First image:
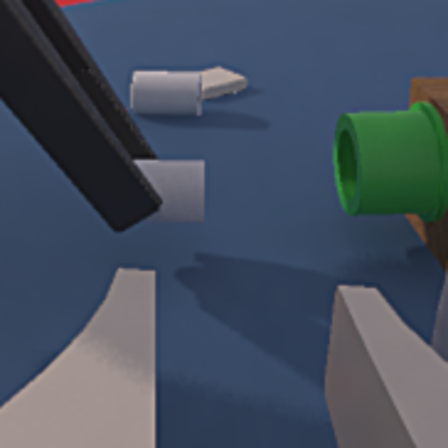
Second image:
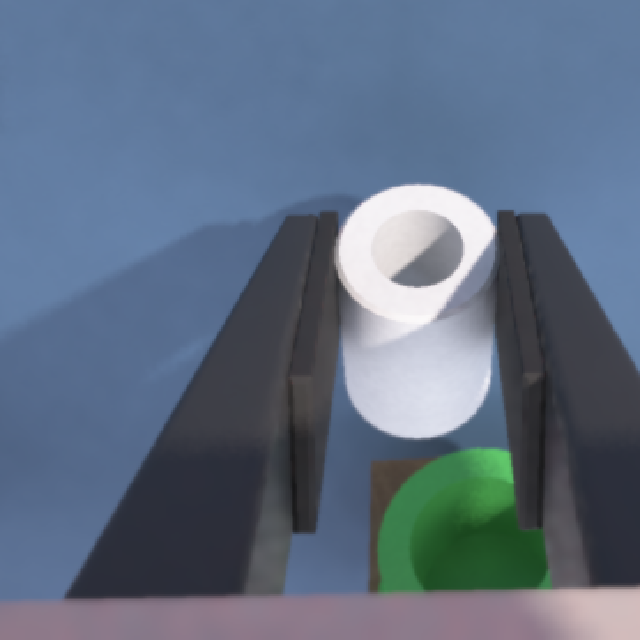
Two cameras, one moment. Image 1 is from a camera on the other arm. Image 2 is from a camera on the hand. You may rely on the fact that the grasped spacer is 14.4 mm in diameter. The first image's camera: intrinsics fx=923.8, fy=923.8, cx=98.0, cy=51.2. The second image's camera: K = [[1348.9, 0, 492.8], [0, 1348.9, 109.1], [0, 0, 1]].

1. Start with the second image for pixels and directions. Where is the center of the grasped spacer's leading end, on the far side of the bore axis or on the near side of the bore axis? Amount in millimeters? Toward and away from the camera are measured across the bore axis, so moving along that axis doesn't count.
far side, 4.4 mm
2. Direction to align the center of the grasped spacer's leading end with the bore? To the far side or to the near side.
near side
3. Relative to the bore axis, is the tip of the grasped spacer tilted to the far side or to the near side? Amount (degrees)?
far side, 1.3°
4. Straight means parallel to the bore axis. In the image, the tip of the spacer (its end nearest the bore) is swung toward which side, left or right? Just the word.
left
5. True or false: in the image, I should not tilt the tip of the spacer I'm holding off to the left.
True
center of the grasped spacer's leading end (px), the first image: x=203, y=192
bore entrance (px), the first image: x=346, y=164
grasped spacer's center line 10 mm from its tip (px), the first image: x=160, y=191
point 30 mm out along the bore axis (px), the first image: x=220, y=168
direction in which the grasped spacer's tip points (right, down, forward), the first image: [1.00, 0.00, -0.08]
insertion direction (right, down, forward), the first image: [1.00, -0.03, 0.00]
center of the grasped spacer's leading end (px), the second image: x=417, y=371
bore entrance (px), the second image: x=481, y=544
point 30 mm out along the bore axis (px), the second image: x=465, y=425
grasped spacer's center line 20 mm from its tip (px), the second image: x=417, y=260
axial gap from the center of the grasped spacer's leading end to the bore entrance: 34.7 mm
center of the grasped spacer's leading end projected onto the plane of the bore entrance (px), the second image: x=443, y=514
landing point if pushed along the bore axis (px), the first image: x=351, y=187
